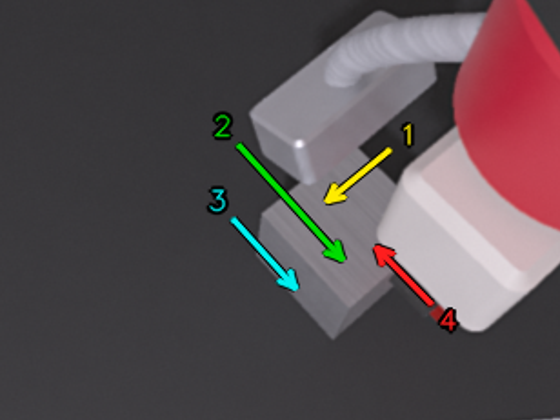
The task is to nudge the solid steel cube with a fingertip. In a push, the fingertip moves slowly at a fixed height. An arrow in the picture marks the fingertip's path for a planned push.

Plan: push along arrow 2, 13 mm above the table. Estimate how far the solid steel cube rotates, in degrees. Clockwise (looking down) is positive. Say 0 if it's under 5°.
0
